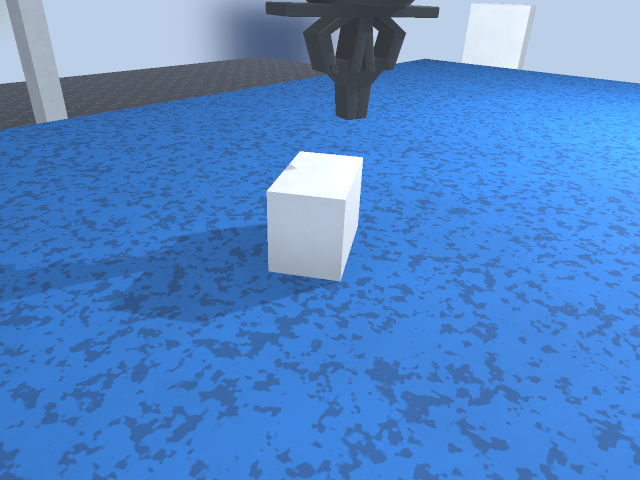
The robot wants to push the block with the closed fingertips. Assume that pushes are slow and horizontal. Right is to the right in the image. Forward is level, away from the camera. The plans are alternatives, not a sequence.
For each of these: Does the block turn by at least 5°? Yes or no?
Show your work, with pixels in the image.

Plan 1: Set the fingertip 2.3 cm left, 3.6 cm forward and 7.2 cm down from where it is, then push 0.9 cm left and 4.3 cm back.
Center of mass: [318, 211]
Path: [311, 199] to [297, 224]
Looking along the push, its line passes 1.7 cm right of the center of mass.
Pushing on the right turns it counterclockwise.
Answer: Yes

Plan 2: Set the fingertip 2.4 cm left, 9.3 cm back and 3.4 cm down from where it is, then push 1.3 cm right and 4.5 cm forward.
Center of mass: [318, 211]
Path: [307, 232] to [331, 196]
Looking along the push, its line passes 1.3 cm right of the center of mass.
Pushing on the right turns it counterclockwise.
Answer: Yes

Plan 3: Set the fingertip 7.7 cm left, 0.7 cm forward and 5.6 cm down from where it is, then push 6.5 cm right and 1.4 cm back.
Center of mass: [318, 211]
Path: [232, 193] to [328, 203]
Looking along the push, its line passes 2.1 cm left of the center of mass.
Pushing on the left turns it clockwise.
Answer: Yes

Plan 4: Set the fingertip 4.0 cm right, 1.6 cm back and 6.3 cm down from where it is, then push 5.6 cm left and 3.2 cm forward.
Center of mass: [318, 211]
Path: [407, 222] to [321, 200]
Looking along the push, its line passes 3.8 cm right of the center of mass.
Pushing on the right turns it counterclockwise.
Answer: Yes

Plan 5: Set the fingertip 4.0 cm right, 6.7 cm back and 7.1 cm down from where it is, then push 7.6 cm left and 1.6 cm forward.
Center of mass: [318, 211]
Path: [420, 273] to [286, 255]
Looking along the push, its line passes 2.7 cm left of the center of mass.
Pushing on the left turns it clockwise.
Answer: Yes

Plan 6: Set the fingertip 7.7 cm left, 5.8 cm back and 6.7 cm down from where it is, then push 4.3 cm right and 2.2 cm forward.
Center of mass: [318, 211]
Path: [216, 253] to [292, 237]
Looking along the push, its line passes 0.1 cm right of the center of mass.
The fingertip meets that side 39° from head-on, so it slides along it, and the force ends up right of the center of mass.
That turns it counterclockwise.
Answer: Yes
